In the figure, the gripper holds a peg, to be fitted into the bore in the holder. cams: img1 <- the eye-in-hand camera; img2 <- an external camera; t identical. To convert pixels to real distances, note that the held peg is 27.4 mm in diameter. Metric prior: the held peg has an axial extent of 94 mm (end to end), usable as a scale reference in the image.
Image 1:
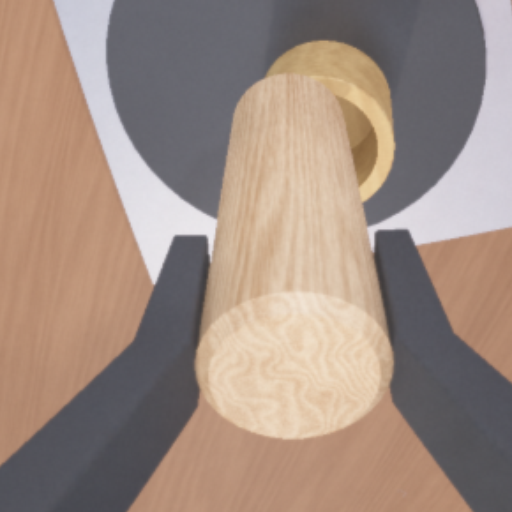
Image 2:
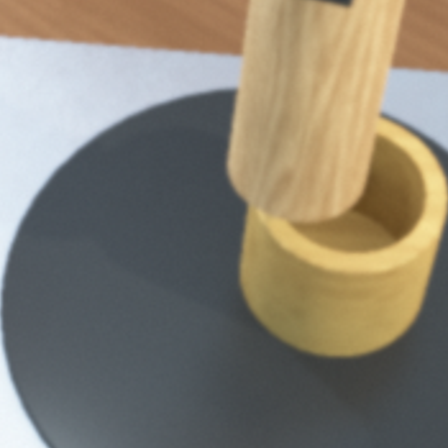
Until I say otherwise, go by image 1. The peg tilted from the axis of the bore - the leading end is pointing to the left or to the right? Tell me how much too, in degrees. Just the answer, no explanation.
left, 6.1°

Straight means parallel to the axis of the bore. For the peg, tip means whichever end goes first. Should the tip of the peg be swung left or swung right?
It should be swung right.

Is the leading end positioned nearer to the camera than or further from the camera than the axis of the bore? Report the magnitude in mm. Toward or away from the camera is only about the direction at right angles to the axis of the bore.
nearer, 9.1 mm

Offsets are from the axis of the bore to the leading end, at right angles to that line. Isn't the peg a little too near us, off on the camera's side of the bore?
Yes

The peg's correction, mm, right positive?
8.8 mm

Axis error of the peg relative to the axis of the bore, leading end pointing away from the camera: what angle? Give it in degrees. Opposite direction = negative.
1.7

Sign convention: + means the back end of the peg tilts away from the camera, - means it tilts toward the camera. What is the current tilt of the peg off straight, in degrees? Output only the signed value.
-1.7
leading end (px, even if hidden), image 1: x=288, y=123
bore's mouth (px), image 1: x=318, y=148
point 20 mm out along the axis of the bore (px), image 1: x=312, y=182
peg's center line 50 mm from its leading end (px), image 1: x=291, y=223
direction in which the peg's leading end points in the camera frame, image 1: [0.01, -0.32, 0.95]
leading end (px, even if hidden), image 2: x=295, y=175
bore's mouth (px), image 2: x=350, y=188
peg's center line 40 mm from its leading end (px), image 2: x=320, y=31
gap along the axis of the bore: 8.9 mm
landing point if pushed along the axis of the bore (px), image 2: x=291, y=201
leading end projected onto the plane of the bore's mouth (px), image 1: x=291, y=110

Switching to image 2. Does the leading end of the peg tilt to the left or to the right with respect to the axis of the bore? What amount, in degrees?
left, 0.2°
